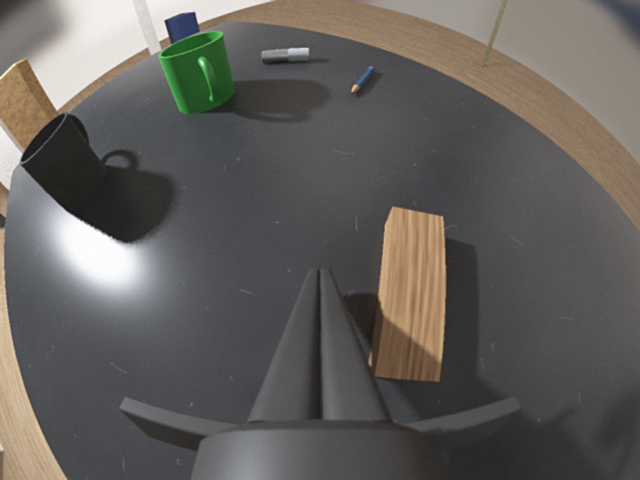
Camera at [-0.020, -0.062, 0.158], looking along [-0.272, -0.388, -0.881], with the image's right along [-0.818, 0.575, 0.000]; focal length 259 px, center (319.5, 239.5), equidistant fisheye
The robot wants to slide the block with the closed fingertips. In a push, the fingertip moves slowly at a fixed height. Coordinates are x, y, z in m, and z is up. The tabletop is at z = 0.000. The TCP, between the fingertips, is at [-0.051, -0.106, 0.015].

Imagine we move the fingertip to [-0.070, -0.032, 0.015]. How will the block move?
It slides, and turns counterclockwise by about 35° (seen from above).

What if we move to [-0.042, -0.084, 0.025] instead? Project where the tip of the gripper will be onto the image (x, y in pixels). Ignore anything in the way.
[329, 309]

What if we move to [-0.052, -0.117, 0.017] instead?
[310, 259]

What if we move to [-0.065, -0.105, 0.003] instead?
[338, 271]
